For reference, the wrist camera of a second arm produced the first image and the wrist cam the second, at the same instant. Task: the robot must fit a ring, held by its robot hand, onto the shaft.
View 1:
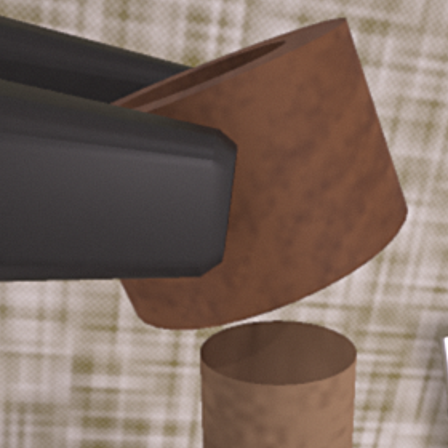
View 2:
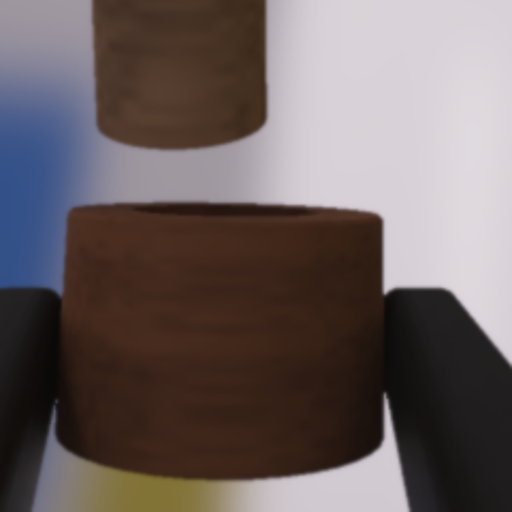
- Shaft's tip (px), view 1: (278, 349)
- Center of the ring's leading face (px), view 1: (270, 255)
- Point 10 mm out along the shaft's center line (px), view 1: (279, 240)
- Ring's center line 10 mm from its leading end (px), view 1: (227, 150)
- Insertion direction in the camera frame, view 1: [-0.01, 0.94, 0.33]
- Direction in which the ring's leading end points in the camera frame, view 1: [0.35, 0.86, 0.36]
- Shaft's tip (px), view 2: (182, 118)
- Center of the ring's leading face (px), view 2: (226, 210)
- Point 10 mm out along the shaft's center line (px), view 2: (185, 234)
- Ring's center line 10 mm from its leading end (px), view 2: (222, 340)
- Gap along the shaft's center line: 8 mm
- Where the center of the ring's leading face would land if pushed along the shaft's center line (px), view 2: (224, 120)
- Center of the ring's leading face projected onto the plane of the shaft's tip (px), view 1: (270, 334)
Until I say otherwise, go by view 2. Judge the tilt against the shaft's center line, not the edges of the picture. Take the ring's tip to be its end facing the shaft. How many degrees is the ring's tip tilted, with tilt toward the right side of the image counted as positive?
3°
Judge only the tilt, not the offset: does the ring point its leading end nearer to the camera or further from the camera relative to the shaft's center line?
Further
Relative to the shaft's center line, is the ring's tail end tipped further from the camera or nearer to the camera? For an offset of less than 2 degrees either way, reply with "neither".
Nearer
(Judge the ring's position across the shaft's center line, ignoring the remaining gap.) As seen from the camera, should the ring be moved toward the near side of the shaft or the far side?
far
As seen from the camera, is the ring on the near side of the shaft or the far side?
near
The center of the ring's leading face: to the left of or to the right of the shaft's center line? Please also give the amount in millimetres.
Right, 3 mm
